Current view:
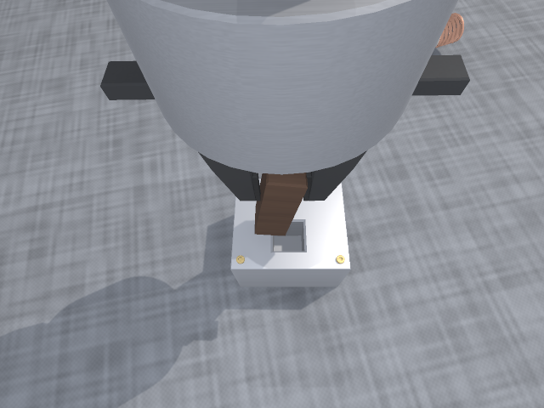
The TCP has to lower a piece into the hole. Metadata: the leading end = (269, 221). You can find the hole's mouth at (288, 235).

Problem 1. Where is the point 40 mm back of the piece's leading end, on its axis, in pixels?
(281, 186)
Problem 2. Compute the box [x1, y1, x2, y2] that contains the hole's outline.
[272, 221, 304, 250]
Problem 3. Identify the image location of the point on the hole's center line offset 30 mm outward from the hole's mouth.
(289, 214)
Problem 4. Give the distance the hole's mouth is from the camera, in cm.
18.6 cm
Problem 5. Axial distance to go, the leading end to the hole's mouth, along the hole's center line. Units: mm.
10 mm
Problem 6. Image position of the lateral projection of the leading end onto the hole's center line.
(288, 229)
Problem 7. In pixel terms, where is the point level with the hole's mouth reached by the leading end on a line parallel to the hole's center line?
(270, 228)
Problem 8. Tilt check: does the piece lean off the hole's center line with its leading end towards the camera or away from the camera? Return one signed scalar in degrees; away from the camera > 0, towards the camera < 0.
-1.0
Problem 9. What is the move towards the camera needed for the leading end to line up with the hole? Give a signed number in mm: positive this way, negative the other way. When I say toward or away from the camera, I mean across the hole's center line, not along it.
5
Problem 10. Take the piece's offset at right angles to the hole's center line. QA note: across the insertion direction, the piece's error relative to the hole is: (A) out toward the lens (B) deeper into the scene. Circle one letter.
B
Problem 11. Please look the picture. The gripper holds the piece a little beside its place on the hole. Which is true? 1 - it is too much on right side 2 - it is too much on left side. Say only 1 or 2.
2
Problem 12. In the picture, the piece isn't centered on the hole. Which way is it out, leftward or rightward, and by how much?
Leftward, 11 mm
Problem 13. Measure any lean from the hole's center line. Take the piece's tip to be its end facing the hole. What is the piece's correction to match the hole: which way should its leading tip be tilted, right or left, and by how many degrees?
Right, 9.6 degrees
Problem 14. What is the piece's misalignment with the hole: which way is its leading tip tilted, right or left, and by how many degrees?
Left, 9.6 degrees
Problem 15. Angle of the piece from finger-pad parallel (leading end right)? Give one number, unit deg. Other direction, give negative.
-9.6
